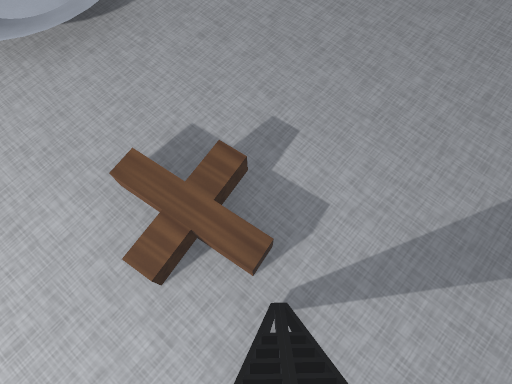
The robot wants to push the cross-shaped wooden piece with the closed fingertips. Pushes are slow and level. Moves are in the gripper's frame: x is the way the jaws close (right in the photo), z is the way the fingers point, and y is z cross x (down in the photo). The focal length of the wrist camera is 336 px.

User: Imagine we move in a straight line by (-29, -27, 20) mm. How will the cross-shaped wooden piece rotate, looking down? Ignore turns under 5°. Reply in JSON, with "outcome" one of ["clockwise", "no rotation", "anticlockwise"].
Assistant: {"outcome": "no rotation"}
